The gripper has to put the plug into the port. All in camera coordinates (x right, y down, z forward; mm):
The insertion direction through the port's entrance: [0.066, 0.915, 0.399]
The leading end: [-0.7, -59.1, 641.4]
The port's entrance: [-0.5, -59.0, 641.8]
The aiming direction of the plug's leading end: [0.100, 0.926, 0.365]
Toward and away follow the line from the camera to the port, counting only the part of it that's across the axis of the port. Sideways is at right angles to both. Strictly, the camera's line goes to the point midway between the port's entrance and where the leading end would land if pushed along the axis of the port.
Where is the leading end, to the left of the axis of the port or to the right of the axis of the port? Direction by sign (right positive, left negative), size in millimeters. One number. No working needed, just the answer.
-0.2

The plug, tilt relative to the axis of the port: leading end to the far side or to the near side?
Near side

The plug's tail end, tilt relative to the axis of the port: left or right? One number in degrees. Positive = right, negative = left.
-2
